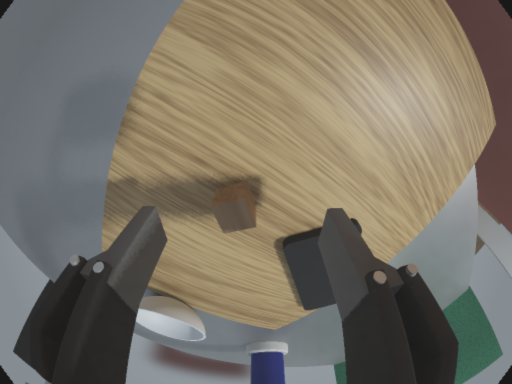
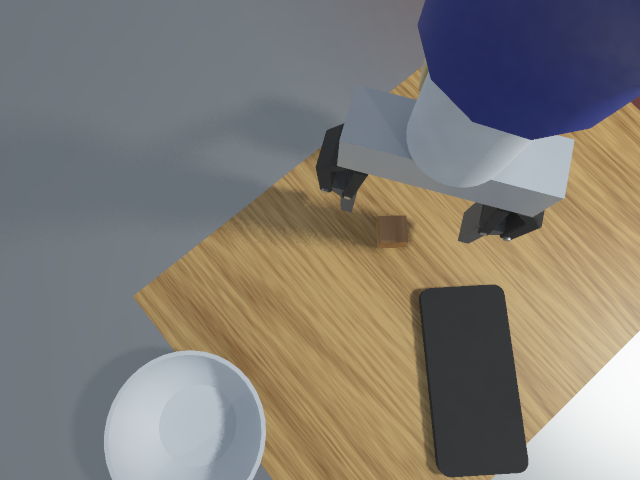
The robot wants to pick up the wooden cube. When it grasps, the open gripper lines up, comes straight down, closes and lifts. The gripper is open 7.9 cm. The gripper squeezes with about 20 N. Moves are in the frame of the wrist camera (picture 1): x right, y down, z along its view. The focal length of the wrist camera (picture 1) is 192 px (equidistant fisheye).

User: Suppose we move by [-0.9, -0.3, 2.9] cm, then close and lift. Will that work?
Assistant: Yes

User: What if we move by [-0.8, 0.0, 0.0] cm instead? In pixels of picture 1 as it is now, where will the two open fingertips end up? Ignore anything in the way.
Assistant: [150, 223] and [307, 227]

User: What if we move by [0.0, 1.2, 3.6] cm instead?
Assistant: [187, 234] and [303, 235]
